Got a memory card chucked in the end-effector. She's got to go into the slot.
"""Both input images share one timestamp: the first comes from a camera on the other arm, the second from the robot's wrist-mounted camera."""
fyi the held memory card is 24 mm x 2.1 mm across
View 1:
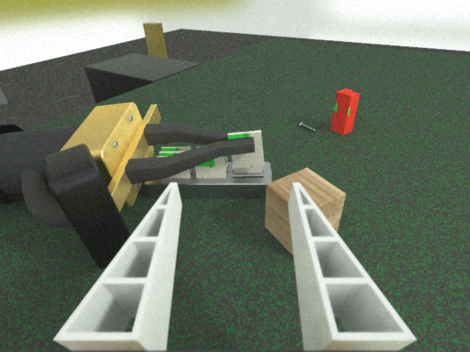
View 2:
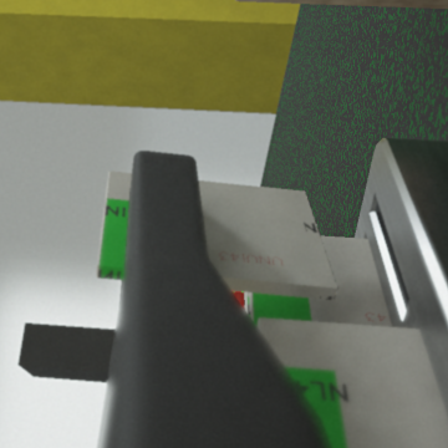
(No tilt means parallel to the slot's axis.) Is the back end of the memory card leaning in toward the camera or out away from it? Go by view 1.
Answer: toward
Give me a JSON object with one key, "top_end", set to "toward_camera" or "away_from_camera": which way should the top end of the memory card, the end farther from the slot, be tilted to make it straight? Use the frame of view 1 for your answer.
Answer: {"top_end": "away_from_camera"}
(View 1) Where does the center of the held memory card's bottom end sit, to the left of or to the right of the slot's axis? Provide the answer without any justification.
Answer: right
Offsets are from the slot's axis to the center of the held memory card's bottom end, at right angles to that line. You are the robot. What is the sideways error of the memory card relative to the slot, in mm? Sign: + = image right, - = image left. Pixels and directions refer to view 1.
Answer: +1.1 mm
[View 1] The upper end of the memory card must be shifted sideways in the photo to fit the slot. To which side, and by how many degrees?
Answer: Right, 6°
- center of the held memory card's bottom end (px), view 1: (249, 166)
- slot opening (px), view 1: (247, 176)
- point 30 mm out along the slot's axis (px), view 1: (247, 143)
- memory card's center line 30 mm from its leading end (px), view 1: (244, 134)
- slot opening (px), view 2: (387, 250)
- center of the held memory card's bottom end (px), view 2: (318, 240)
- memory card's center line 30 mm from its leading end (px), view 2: (116, 220)
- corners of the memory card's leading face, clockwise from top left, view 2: (305, 191), (338, 288), (334, 300), (302, 202)
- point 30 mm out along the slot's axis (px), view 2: (181, 237)
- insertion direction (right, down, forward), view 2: [1.00, 0.06, -0.07]
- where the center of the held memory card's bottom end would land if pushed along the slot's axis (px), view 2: (386, 244)
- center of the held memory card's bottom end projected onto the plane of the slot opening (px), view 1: (249, 176)
